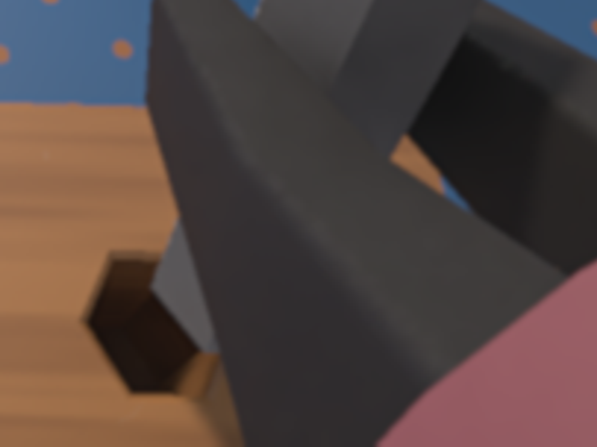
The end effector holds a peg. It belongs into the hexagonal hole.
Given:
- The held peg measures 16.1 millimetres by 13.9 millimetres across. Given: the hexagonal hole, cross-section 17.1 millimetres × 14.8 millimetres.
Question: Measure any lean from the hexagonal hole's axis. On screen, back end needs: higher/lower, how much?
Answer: Lower, 11.4°
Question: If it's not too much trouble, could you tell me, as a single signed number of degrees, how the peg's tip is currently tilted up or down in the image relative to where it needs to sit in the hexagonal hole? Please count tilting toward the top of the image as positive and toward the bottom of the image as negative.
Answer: -11.4°
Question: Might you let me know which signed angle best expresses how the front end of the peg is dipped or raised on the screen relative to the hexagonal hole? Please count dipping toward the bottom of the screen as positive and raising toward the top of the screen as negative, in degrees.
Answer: +11.4°
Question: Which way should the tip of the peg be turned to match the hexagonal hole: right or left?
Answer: Left
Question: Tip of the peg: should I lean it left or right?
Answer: Left.
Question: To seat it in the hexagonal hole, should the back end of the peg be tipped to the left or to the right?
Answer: right
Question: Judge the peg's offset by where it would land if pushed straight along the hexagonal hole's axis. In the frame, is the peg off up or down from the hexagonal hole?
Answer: up
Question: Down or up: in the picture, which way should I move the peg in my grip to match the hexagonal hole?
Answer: down
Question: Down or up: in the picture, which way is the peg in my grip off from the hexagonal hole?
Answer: up
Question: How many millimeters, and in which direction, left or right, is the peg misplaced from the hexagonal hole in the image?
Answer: 4 mm, right
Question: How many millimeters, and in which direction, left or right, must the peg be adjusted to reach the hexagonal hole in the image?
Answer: 4 mm, left
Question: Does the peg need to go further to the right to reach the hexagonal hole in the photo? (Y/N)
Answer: N
